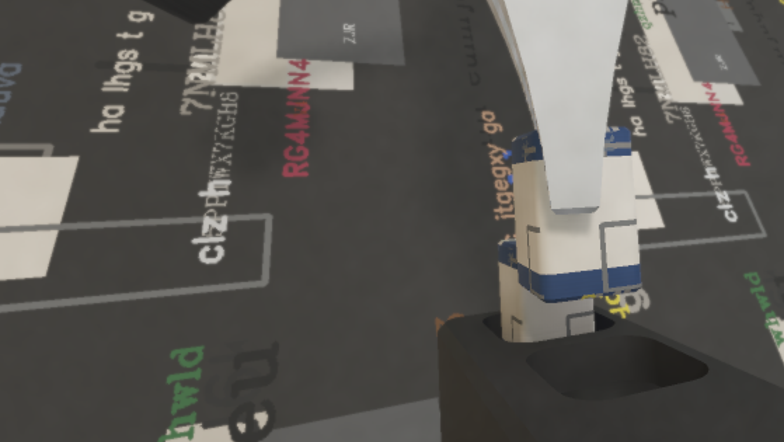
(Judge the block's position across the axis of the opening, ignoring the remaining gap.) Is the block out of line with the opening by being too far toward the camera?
Yes

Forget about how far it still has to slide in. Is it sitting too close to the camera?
Yes

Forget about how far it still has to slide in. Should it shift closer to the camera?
No

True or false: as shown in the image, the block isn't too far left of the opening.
False

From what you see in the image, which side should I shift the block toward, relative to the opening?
The right

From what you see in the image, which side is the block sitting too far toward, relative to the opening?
The left
